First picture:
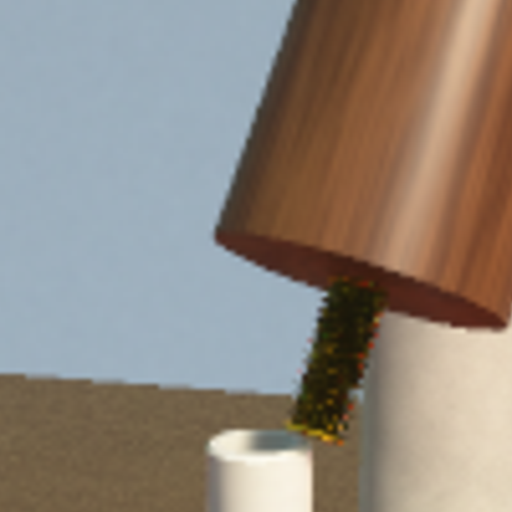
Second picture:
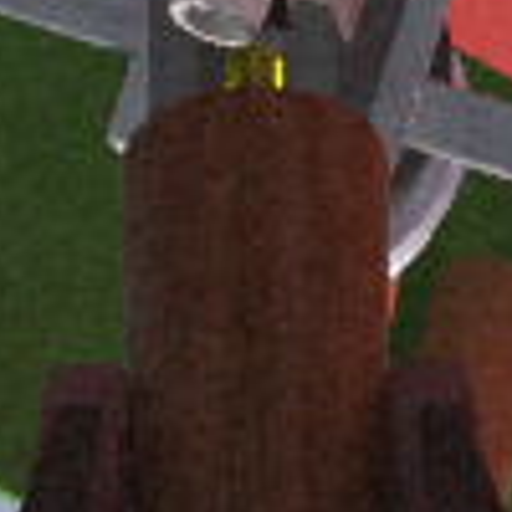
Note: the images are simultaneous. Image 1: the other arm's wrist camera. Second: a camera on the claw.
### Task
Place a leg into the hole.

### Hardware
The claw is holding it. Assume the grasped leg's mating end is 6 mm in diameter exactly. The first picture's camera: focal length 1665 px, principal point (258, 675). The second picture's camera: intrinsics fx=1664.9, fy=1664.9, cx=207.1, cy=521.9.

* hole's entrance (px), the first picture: (258, 442)
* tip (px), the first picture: (313, 436)
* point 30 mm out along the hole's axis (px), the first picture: (254, 100)
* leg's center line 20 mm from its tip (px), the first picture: (379, 220)
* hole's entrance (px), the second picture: (212, 24)
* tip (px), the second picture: (252, 60)
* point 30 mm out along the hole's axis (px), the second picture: (117, 290)
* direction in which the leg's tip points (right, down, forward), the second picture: [0.00, -0.92, 0.40]
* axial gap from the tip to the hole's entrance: 1.3 mm
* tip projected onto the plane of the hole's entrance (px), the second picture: (256, 49)
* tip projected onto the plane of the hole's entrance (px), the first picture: (313, 450)
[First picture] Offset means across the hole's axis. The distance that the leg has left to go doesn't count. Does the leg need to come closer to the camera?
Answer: No.
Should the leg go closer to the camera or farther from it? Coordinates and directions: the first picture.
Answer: Farther
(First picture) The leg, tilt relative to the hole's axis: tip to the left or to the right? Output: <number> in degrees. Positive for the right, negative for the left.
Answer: -17.5
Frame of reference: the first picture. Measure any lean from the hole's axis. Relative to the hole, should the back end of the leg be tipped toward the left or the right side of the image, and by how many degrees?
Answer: Toward the left side, 17.5 degrees
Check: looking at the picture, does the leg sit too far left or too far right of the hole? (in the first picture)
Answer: Too far right
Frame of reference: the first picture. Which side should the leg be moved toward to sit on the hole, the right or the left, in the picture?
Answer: left
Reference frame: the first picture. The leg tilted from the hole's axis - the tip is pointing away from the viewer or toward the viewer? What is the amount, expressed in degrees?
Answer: toward, 18.3 degrees
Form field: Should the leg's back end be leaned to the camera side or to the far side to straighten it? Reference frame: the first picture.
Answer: The back end should be leaned 18.3° to the camera side.
